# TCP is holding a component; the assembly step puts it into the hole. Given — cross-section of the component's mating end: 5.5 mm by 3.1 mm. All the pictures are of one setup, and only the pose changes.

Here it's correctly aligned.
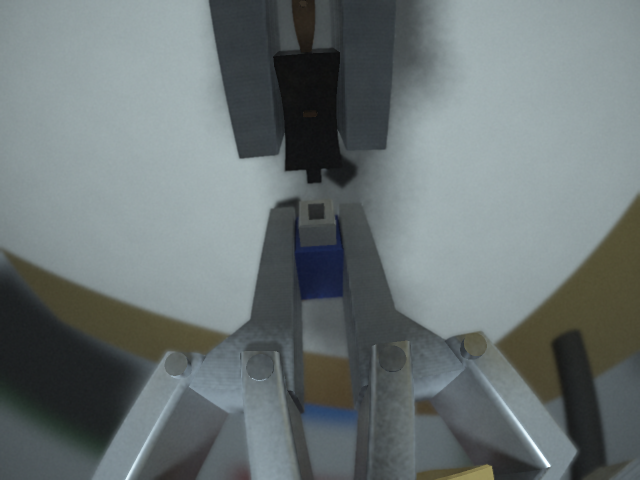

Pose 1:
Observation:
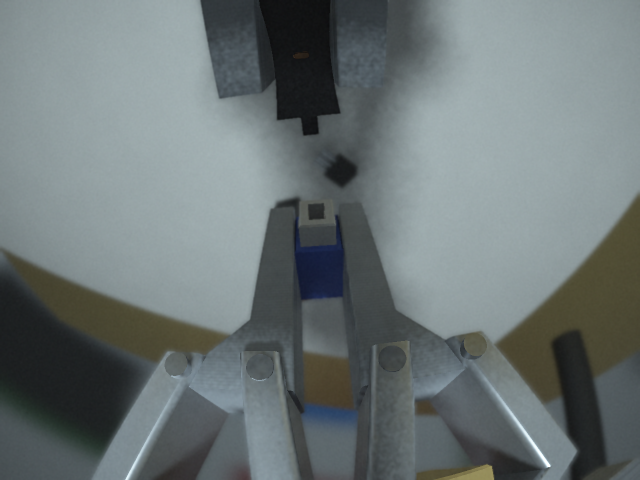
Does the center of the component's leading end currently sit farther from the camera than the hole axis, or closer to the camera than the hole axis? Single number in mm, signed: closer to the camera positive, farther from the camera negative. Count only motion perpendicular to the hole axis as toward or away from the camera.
-0.1

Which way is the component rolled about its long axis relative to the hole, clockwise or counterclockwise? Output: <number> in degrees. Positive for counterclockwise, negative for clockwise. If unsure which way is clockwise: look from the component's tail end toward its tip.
0

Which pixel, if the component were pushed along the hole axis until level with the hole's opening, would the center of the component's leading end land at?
(316, 211)

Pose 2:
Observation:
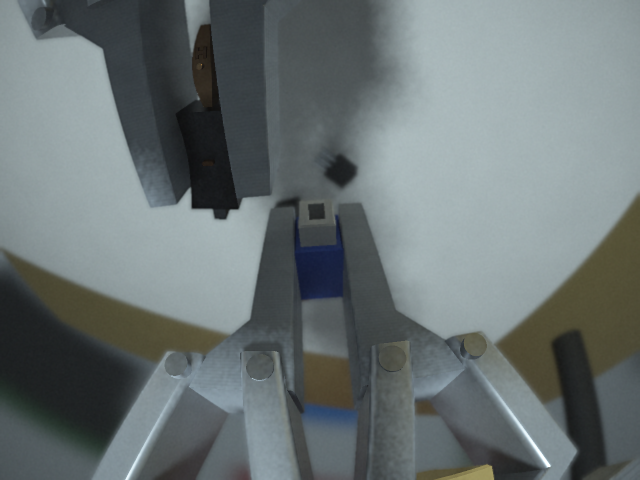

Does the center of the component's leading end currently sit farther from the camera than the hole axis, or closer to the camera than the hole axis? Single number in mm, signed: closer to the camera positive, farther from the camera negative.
-5.7

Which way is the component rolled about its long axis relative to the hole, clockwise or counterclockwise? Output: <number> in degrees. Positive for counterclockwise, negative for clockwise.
0

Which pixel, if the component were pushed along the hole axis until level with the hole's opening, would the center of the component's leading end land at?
(223, 214)

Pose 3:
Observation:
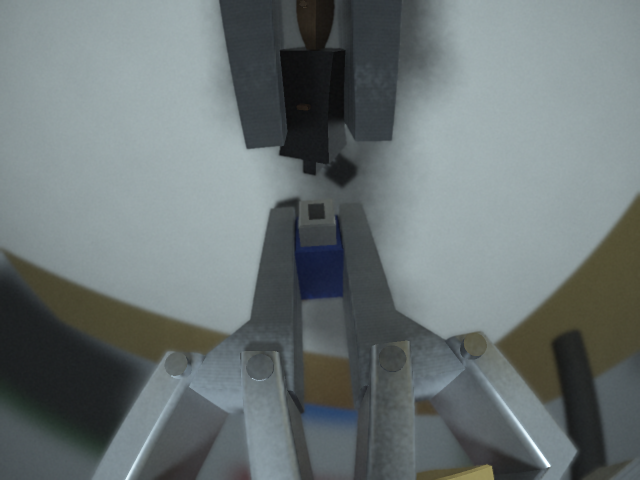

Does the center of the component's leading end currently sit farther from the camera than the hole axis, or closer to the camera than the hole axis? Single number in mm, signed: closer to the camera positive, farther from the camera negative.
-3.3

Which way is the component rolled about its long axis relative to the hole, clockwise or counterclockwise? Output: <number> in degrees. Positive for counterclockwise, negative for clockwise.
-24

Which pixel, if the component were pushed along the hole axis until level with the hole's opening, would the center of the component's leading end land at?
(316, 203)

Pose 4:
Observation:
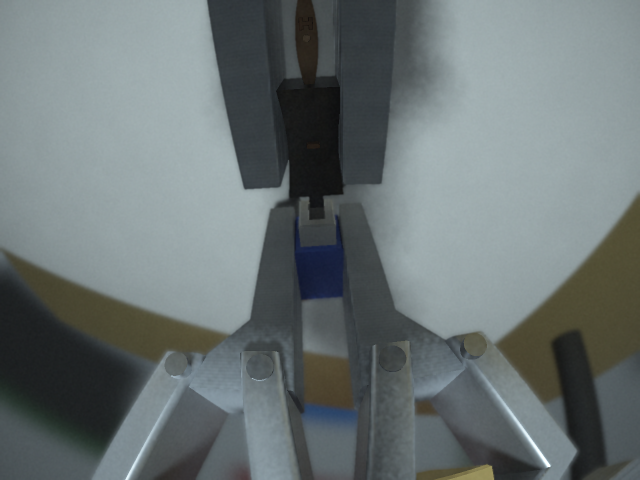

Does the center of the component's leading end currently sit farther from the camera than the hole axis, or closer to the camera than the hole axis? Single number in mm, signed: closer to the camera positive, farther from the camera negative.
0.2

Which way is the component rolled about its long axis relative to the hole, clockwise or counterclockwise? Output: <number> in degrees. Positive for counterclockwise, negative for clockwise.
0

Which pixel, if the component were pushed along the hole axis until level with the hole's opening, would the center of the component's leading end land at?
(317, 211)
